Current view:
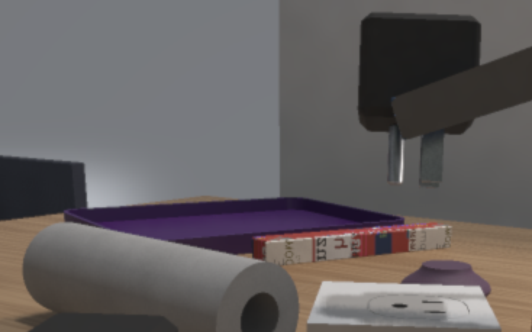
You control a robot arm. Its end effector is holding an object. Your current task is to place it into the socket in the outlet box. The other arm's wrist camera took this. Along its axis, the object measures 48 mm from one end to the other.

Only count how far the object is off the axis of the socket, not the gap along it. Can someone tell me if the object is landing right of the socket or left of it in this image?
It's landing left of it.

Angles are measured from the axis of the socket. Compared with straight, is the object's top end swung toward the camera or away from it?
The top end is swung away from the camera.

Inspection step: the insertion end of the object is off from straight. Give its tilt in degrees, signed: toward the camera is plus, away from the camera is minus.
13°
